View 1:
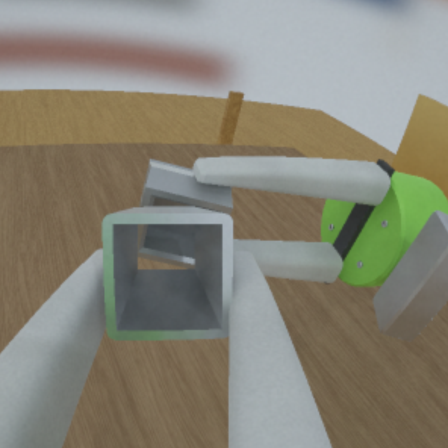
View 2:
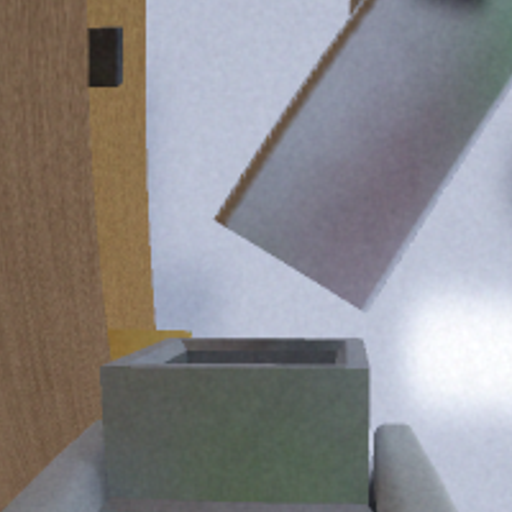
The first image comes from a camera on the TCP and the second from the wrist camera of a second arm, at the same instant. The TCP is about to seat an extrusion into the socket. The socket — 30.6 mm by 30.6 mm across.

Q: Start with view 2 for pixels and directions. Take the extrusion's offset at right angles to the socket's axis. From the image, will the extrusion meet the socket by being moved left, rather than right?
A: Yes
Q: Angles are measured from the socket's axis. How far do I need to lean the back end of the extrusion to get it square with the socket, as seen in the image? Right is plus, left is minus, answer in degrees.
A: -32°
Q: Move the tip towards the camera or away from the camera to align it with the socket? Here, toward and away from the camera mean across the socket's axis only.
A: Towards
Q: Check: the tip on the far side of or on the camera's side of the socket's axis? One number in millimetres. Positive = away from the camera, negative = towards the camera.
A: +6
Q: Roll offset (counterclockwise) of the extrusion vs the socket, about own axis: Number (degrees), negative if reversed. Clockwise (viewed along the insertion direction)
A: +14
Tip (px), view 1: (166, 241)
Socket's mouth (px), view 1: (179, 232)
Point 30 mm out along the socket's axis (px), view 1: (175, 274)
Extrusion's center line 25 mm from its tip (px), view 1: (166, 248)
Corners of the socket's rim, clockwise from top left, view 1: (154, 199), (218, 214), (201, 262), (142, 249)
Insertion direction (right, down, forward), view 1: [-0.03, -0.56, 0.83]
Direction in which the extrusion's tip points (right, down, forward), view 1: [-0.15, -0.05, 0.99]
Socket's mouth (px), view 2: (250, 350)
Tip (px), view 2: (283, 261)
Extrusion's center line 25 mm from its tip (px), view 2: (355, 149)
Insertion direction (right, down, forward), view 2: [-0.01, 0.98, 0.17]
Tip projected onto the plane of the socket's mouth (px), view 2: (283, 346)
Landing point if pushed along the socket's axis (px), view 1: (168, 221)
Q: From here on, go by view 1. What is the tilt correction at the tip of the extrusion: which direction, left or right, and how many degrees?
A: Right, 2°
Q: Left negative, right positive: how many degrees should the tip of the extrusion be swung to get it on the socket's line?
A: 2°
